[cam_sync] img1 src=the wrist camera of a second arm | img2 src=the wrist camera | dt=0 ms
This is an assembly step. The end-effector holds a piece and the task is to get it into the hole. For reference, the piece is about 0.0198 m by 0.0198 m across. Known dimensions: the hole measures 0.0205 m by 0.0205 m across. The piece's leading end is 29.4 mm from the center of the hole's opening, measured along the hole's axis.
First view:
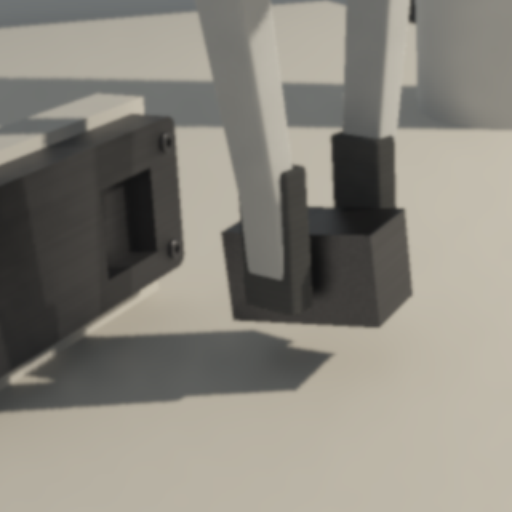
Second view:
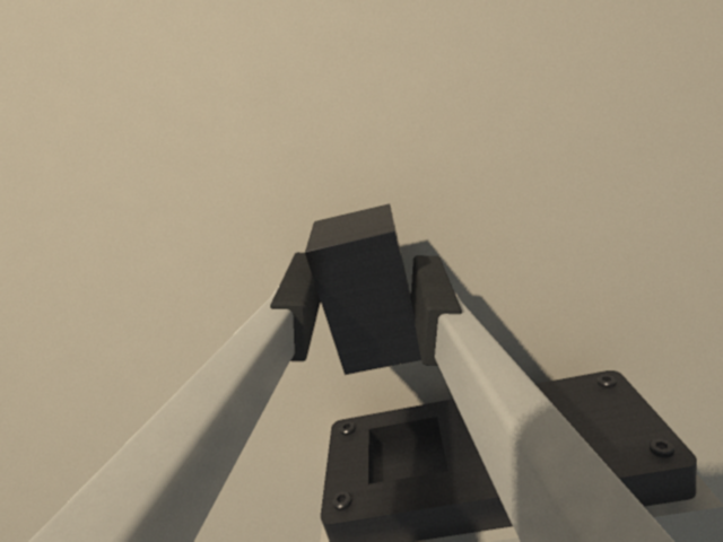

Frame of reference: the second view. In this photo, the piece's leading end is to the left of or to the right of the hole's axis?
Right
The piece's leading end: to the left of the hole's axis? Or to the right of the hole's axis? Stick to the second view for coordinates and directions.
Right
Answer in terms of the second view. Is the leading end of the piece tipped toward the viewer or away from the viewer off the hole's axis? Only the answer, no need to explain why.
Away
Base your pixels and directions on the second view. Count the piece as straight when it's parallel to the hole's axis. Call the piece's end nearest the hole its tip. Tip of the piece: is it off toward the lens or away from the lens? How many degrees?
Away from the lens, 4°
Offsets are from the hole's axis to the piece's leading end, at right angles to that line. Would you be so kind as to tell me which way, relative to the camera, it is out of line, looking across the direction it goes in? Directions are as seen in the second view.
Away from the camera
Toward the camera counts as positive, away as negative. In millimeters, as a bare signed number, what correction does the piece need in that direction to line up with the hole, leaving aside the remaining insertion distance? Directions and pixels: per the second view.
5.9
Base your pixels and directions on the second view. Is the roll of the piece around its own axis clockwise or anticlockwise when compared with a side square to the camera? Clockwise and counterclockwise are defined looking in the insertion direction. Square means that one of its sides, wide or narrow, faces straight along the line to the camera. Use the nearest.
Clockwise
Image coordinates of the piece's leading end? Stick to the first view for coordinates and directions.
(248, 262)
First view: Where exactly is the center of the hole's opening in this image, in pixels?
(129, 222)
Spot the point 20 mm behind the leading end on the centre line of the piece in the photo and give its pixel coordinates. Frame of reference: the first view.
(331, 264)
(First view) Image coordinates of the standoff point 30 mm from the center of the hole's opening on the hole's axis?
(250, 235)
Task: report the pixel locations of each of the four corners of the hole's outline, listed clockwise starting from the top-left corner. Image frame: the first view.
(99, 190), (150, 167), (157, 251), (108, 280)
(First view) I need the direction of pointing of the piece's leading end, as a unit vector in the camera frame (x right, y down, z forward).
[-0.94, -0.03, 0.34]
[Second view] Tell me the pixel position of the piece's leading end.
(382, 344)
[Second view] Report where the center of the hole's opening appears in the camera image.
(405, 448)
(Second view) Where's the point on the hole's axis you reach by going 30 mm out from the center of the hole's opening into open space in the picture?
(380, 355)
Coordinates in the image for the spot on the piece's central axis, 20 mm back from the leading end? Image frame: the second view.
(364, 278)
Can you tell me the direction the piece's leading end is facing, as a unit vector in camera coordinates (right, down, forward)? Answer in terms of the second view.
[0.24, 0.88, 0.42]
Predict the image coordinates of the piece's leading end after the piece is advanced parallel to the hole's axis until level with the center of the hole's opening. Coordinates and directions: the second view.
(405, 432)
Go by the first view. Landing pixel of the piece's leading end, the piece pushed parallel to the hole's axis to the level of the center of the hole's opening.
(130, 248)
